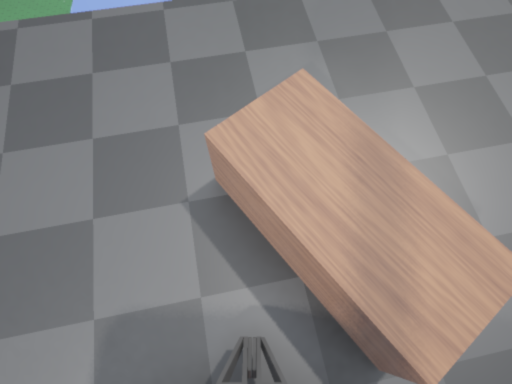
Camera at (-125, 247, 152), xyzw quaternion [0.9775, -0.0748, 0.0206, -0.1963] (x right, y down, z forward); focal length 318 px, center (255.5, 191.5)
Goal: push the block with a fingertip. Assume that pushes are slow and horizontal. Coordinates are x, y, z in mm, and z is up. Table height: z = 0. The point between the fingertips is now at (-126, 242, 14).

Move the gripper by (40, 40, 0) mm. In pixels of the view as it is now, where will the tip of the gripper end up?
(327, 229)

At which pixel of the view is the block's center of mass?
(339, 215)

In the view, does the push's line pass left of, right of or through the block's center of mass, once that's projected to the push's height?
Through it

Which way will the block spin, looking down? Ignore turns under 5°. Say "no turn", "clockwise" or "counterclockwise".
no turn

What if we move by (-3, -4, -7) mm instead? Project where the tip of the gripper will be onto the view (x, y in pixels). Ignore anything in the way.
(245, 351)
